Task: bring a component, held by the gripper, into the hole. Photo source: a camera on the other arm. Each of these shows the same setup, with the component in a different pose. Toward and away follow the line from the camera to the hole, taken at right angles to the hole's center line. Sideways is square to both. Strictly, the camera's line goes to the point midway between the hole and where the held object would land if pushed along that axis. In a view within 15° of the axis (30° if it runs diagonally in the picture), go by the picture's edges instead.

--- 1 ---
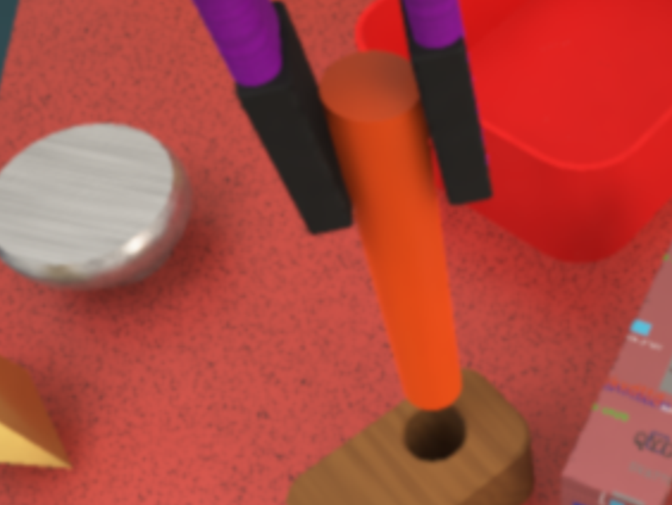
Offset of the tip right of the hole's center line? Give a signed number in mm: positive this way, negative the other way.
+4.2
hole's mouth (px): (434, 431)
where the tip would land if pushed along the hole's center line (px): (438, 403)

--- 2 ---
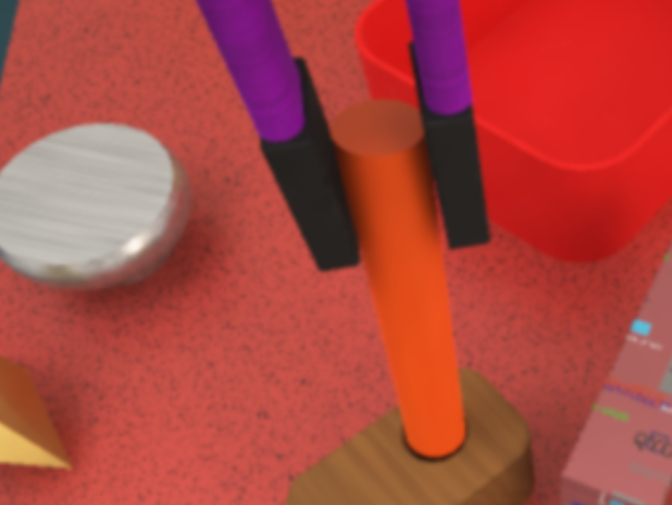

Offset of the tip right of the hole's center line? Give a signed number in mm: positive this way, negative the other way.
+0.5
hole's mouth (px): (434, 431)
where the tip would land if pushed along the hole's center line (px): (437, 436)

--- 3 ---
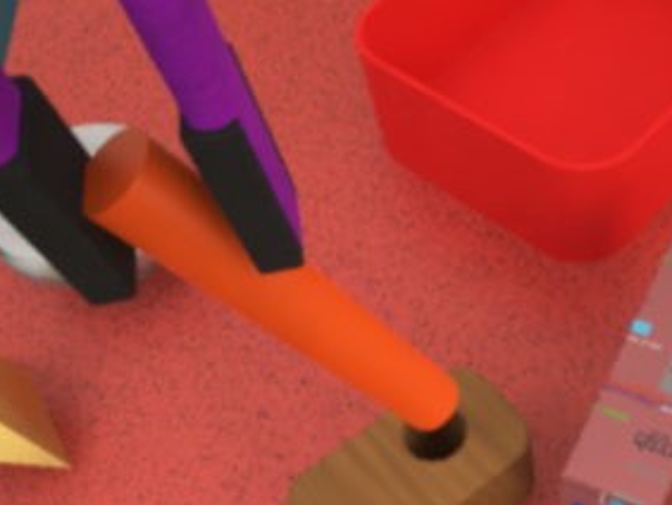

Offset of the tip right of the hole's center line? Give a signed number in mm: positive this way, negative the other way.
+2.3
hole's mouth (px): (434, 431)
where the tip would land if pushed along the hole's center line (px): (441, 428)

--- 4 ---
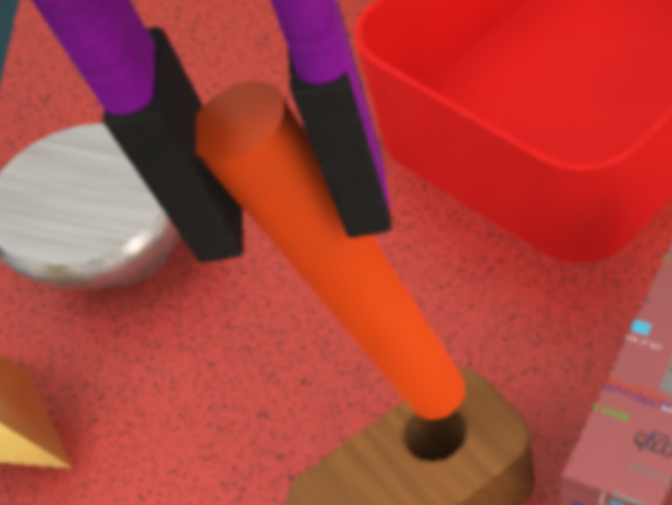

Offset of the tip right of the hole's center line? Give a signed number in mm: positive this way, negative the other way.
+4.6
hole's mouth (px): (434, 431)
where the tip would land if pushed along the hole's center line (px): (443, 413)
